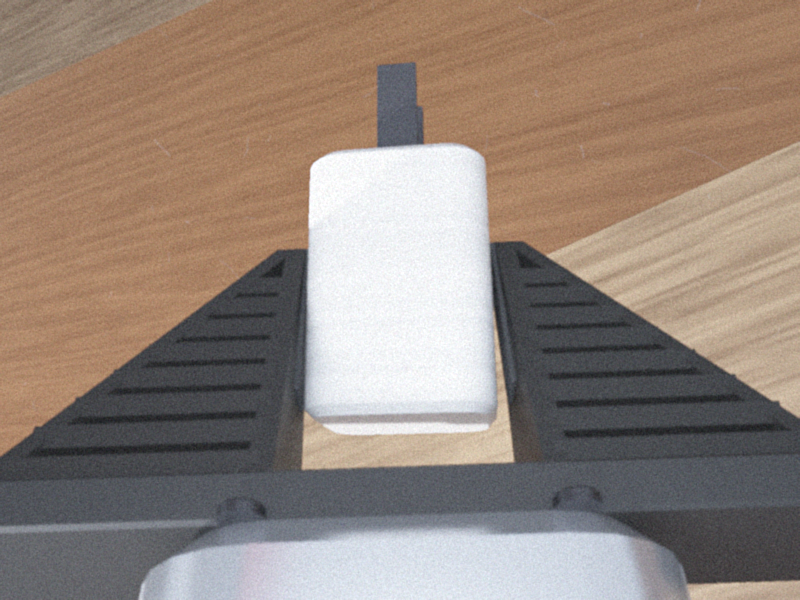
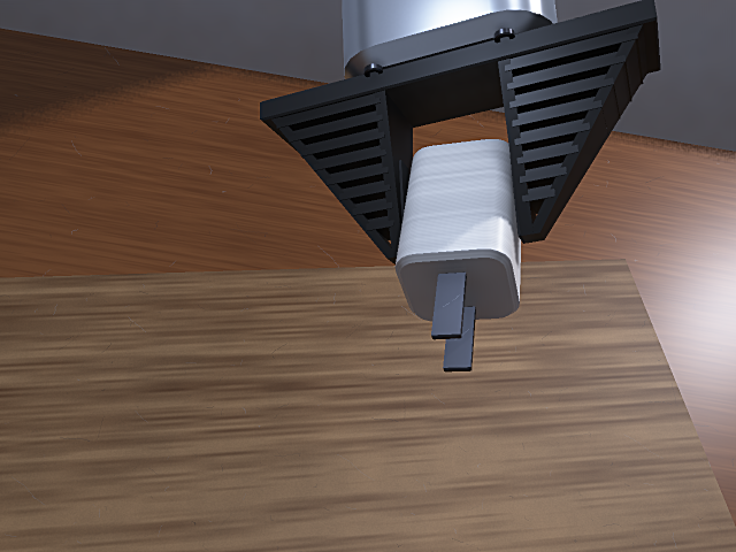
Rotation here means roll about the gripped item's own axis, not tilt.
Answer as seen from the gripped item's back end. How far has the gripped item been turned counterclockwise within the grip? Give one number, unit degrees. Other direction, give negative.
+6
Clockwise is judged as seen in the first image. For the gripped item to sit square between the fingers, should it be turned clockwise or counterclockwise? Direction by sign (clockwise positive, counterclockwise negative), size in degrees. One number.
+6
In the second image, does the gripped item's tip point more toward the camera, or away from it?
toward
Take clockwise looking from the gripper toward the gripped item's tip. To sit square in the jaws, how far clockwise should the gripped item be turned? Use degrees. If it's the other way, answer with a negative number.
+6
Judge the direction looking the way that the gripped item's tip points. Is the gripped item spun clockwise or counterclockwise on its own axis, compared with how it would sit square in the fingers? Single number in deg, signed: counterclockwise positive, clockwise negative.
+6
